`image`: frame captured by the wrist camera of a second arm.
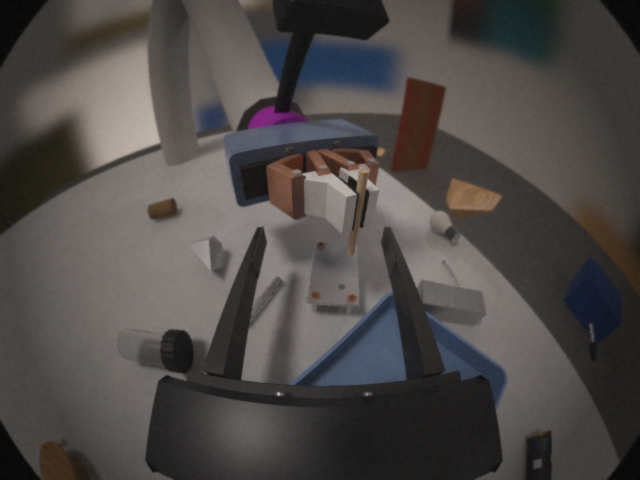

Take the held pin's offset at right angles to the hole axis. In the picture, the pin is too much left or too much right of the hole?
Too much right

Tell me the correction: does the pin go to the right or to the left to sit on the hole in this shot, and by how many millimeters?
To the left, 1.8 millimeters
